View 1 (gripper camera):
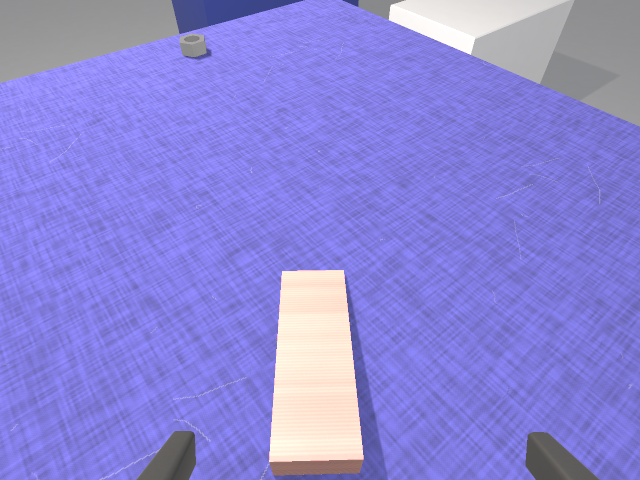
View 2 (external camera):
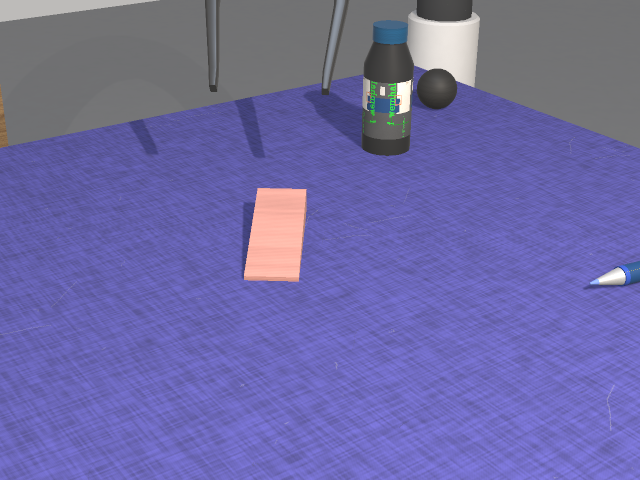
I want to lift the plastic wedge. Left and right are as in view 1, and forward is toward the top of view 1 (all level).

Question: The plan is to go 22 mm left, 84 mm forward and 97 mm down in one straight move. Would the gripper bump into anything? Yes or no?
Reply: Yes
